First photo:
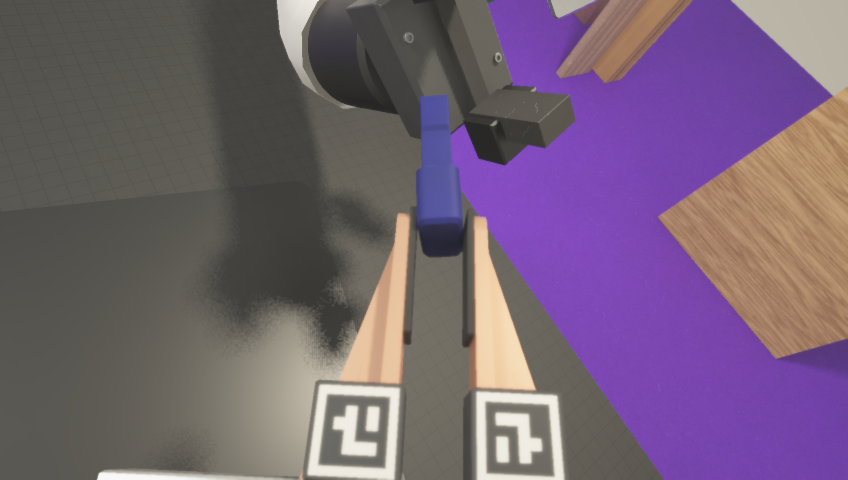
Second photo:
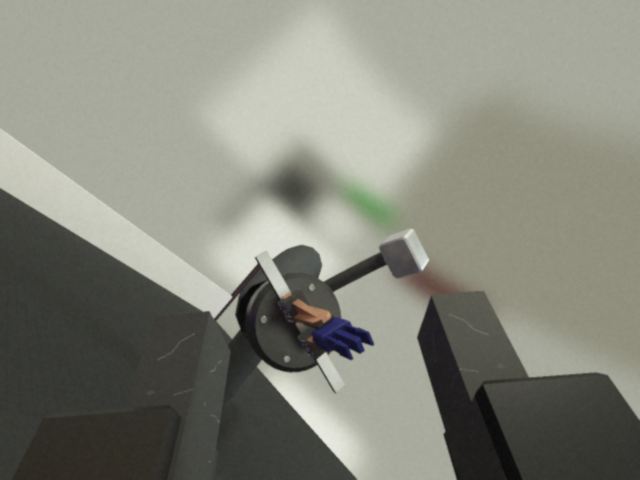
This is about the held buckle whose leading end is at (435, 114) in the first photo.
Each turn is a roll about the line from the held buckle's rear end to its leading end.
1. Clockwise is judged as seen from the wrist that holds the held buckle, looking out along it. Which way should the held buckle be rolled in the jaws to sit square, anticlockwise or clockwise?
Clockwise
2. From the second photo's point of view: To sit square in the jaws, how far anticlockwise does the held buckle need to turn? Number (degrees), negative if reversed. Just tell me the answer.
5
